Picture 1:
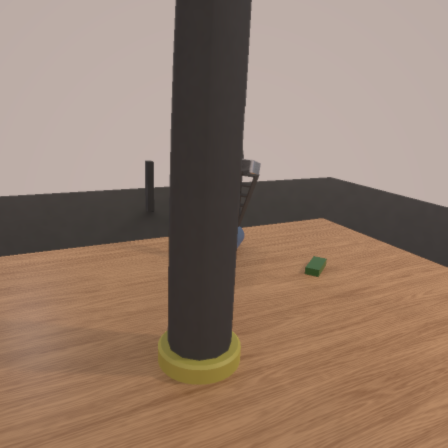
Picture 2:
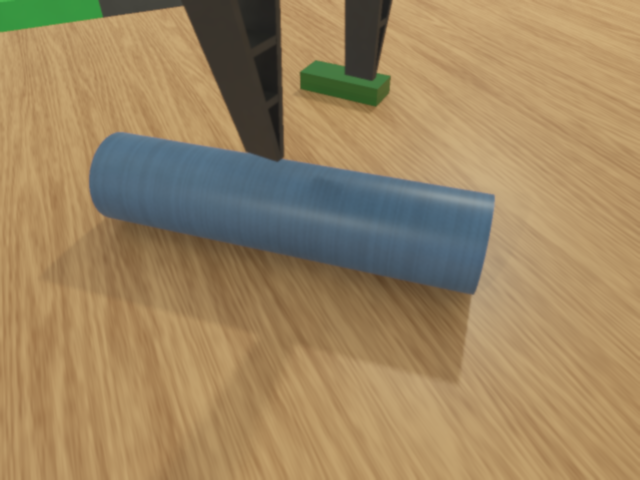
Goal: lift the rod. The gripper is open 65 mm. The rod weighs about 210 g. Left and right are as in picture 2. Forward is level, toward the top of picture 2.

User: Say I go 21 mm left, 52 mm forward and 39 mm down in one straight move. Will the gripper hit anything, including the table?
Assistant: Yes.
